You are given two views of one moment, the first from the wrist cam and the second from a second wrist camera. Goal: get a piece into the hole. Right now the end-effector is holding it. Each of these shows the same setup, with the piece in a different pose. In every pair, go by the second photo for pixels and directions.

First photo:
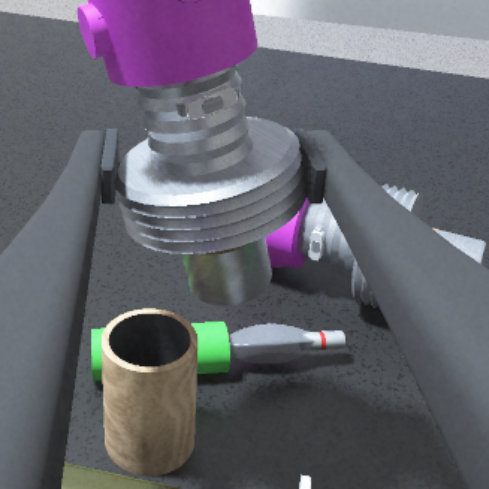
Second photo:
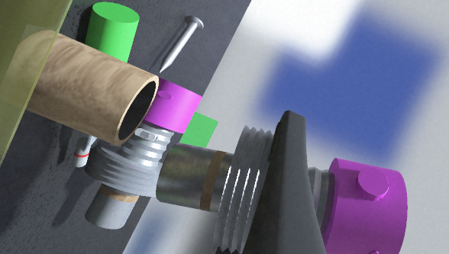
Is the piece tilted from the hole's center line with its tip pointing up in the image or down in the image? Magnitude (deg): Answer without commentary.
down, 10°

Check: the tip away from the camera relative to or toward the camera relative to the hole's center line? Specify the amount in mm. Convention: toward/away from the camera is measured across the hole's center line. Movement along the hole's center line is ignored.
away, 11.5 mm

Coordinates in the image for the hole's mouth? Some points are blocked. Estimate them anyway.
(138, 110)

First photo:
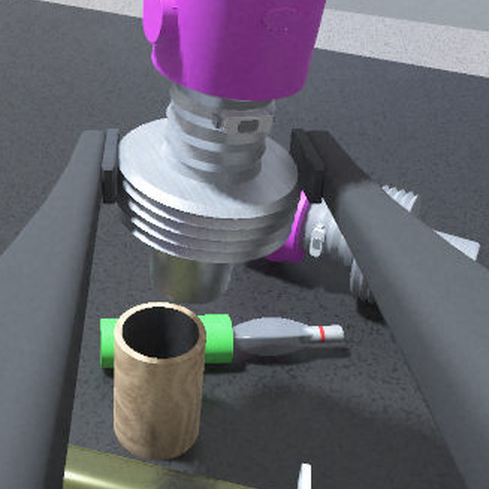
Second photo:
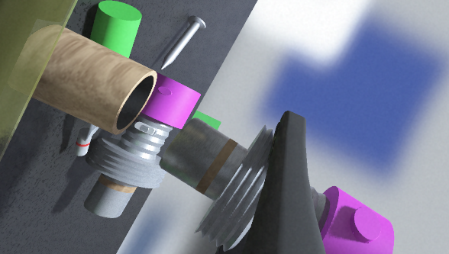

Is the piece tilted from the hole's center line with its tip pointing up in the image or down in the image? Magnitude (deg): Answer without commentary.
up, 7°

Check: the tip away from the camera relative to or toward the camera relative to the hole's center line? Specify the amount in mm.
away, 2.3 mm

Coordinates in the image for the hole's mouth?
(136, 102)

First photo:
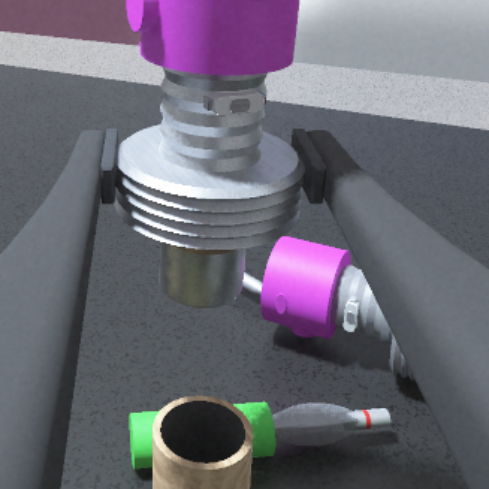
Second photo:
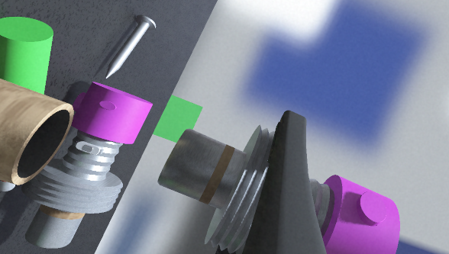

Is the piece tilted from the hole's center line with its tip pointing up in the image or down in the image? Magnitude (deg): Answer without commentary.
up, 3°

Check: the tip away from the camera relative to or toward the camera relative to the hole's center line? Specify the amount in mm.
away, 7.7 mm

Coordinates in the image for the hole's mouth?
(45, 142)
